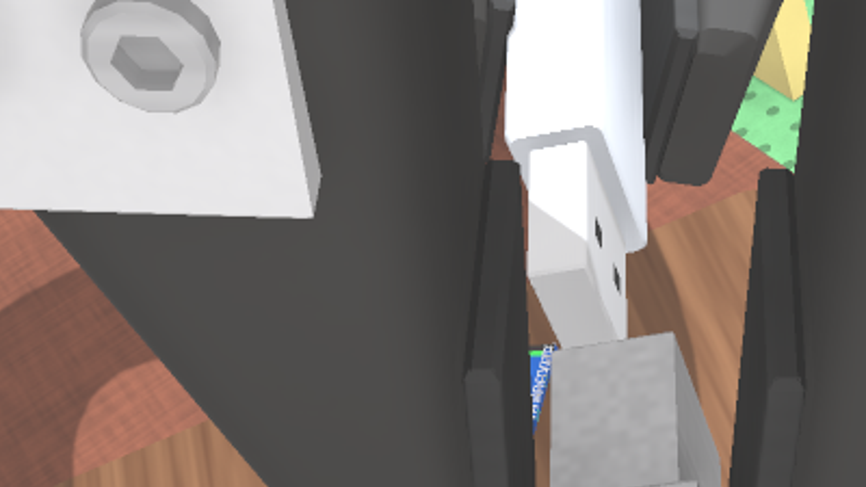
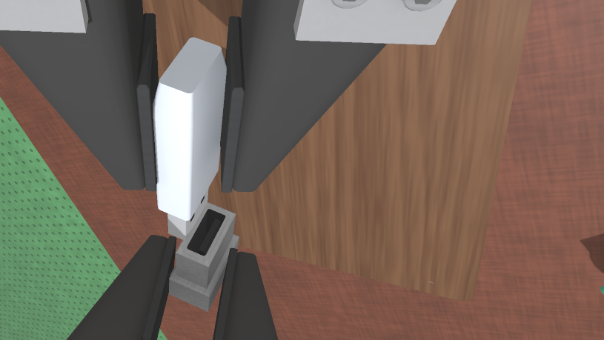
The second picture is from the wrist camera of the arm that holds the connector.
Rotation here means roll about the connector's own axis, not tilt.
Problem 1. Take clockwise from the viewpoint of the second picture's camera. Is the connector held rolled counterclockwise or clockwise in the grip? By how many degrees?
25 degrees clockwise
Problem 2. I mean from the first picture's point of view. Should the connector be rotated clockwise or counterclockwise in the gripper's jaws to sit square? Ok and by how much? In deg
25 degrees clockwise
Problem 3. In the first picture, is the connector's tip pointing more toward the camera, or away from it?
toward
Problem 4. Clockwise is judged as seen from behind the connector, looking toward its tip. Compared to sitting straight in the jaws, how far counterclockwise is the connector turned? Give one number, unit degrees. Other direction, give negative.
-25
